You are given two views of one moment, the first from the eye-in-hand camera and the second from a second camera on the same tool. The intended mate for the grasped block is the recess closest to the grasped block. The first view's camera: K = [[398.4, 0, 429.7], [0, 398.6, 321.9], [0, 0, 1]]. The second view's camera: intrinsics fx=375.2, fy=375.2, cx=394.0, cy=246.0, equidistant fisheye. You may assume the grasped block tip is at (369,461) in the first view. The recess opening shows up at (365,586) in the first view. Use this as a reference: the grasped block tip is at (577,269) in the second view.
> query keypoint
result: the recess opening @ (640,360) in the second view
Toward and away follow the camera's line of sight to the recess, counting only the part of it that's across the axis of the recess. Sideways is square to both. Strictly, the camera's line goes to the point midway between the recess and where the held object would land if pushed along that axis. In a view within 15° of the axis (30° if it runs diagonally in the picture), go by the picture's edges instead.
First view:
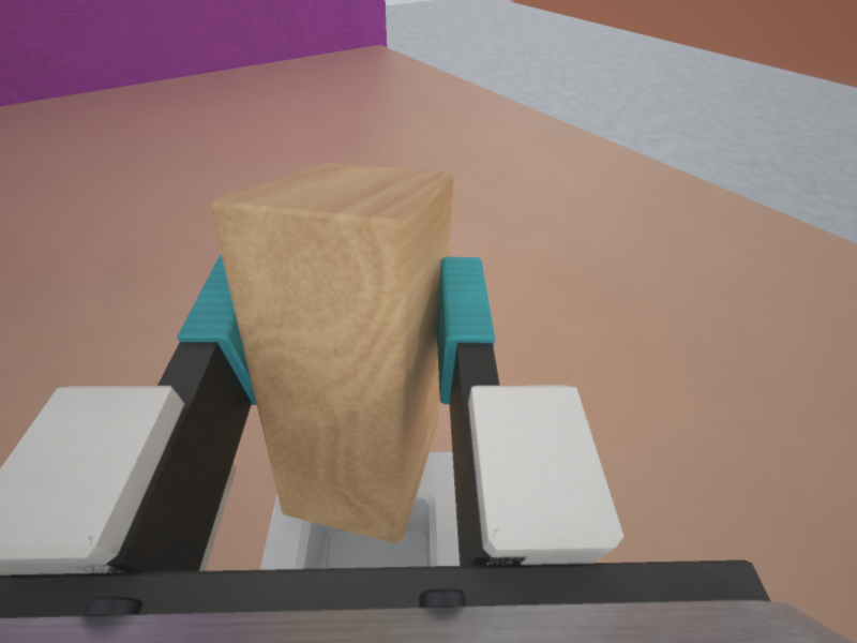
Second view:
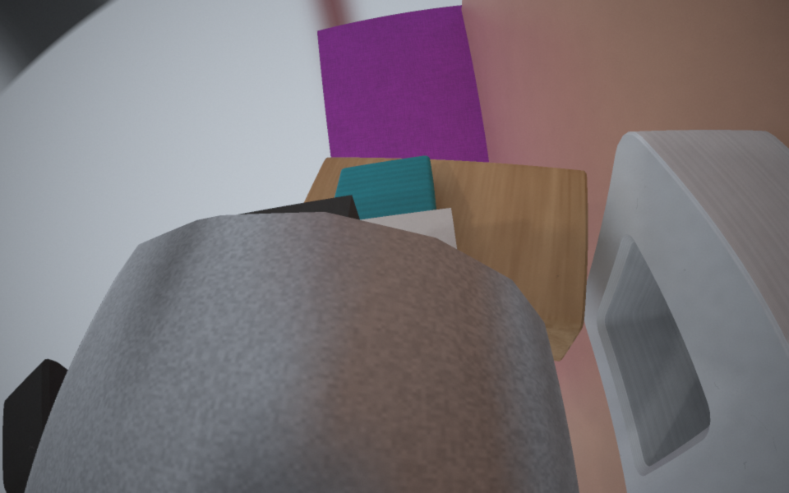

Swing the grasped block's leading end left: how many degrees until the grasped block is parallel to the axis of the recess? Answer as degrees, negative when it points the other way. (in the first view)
-7
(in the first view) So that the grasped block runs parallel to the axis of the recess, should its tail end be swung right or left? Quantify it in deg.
7° left
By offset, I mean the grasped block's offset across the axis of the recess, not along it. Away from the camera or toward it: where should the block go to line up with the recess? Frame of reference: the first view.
Toward it
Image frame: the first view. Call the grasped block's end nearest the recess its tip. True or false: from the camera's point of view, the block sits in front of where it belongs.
False
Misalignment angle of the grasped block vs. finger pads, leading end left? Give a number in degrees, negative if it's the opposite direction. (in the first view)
1
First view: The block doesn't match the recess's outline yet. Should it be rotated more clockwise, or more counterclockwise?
It should be rotated more counterclockwise.
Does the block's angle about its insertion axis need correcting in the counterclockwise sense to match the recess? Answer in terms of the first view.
Yes.
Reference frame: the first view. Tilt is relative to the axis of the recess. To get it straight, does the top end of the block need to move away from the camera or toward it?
Toward
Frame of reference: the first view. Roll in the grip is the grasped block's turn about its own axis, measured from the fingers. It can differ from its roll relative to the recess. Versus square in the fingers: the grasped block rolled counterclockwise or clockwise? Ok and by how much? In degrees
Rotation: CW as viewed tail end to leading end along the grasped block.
15° clockwise
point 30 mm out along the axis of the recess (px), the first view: (352,559)
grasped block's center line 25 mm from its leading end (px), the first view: (365,396)
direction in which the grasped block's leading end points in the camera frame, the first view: [-0.04, 0.87, 0.50]
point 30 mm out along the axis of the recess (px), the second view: (518,382)
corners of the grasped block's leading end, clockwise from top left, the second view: (586,170), (583,326), (561,360), (571,233)
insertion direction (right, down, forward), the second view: [0.98, -0.12, -0.15]
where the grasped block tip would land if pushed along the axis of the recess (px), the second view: (601,265)
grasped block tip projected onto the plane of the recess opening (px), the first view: (371,471)
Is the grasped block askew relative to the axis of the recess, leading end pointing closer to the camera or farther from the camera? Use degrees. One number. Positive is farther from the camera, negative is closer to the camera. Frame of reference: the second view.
-9
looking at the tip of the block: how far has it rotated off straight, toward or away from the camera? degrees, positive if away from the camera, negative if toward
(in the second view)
-9°
